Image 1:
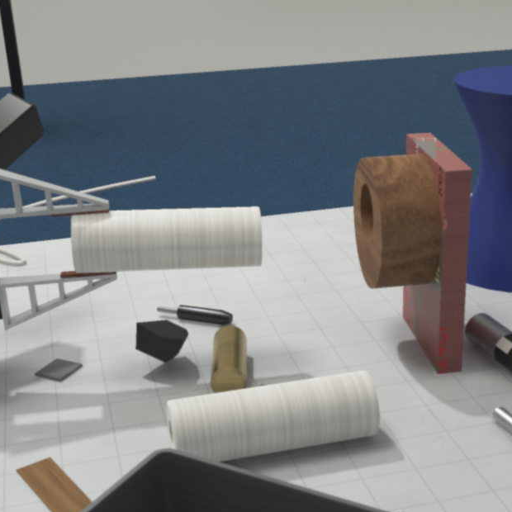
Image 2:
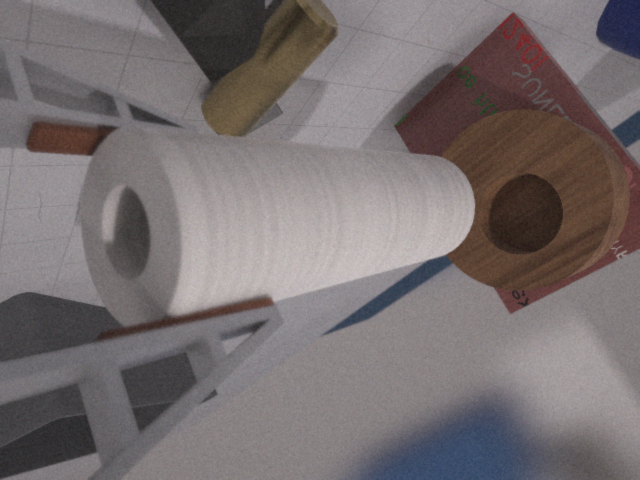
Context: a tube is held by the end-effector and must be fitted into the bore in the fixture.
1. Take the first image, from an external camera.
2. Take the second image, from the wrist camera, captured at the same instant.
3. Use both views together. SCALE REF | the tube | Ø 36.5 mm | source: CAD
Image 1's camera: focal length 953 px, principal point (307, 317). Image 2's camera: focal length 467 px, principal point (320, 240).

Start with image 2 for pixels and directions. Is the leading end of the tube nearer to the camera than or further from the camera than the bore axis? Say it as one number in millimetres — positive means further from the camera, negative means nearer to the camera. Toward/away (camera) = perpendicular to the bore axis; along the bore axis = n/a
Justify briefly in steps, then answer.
Image 2: tip at (424, 207), bore at (518, 213)
Image 1: tip at (259, 236), bore at (366, 212)
Let g be the gap along the axis, d the offset away from image 2's camera, and s the offset downward in image 2
s ≈ -4.7 mm
In image 2 it looks 30.5 mm out along the axis: 0.33 g + 0.94 d + 0.03 s = 30.5
In image 1 it looks 66.6 mm out along the axis: 0.98 g - 0.13 d - 0.16 s = 66.6
Solving: g = 68.3 mm, d = 8.6 mm
Answer: 8.6
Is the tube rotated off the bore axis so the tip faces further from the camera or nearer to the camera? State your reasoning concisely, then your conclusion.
If it were straight, the tube would be seen about 30° from end-on
It's seen about 27° from end-on
Its rear end leans 30 - 27 = 3° nearer to the camera, so its tip points further from the camera
Answer: Further
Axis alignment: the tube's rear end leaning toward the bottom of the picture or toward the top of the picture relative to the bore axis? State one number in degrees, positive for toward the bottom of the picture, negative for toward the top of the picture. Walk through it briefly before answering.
Tip at (424, 207)
50 mm back along its center line: (338, 214)
If it were straight, that would be at (333, 210)
The difference has a component of 4.6 px toward the bottom of the picture
At about 3.64 px/mm, that's 4.6 / 3.64 = 1.3 mm
Its rear end leans asin(1.3 / 50) = 1° that way, so its tip points toward the top of the picture
Answer: 1
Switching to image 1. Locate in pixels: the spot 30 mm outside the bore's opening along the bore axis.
(319, 216)
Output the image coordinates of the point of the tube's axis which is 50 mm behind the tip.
(177, 239)
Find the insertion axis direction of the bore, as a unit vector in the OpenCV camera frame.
[0.99, -0.09, 0.14]
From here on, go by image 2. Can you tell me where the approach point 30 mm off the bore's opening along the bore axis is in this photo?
(492, 216)
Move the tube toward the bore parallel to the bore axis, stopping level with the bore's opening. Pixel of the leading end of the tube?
(499, 204)
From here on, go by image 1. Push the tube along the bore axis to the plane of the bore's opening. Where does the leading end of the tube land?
(368, 228)
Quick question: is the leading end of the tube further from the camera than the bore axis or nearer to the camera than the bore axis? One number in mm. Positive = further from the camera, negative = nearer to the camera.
-1.8
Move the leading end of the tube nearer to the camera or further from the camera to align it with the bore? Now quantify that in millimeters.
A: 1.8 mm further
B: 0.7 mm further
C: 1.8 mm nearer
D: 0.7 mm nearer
A
